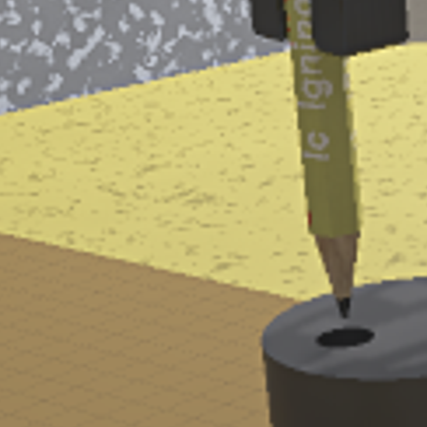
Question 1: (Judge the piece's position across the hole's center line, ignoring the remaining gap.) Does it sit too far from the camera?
Yes.
